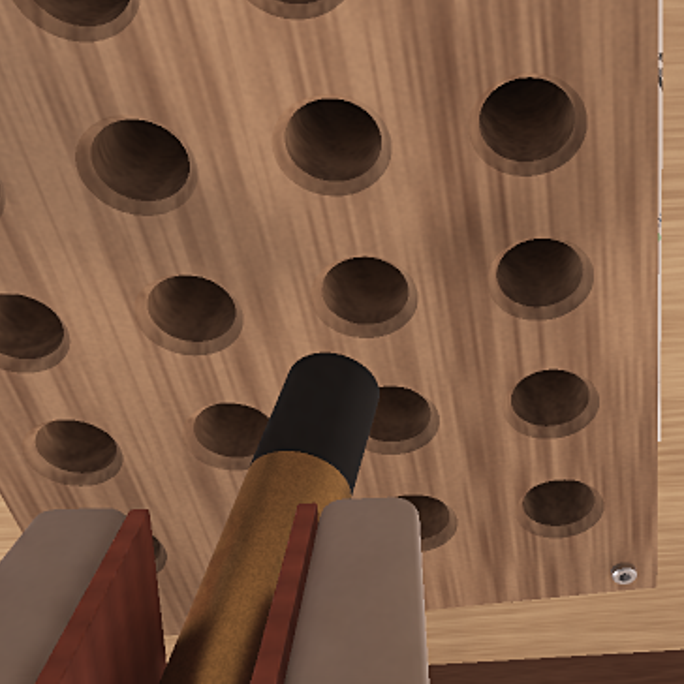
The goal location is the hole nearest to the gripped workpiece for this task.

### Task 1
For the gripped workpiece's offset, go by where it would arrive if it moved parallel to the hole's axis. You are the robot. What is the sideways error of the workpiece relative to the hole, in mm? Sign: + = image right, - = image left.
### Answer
-2 mm
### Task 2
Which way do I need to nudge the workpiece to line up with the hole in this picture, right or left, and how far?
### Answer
Right, 2 mm
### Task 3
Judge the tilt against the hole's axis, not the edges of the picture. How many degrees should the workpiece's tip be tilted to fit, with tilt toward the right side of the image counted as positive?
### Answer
-8°
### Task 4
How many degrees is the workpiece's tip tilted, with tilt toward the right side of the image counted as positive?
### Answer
8°
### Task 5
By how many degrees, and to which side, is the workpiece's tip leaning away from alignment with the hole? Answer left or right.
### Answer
8 degrees, right
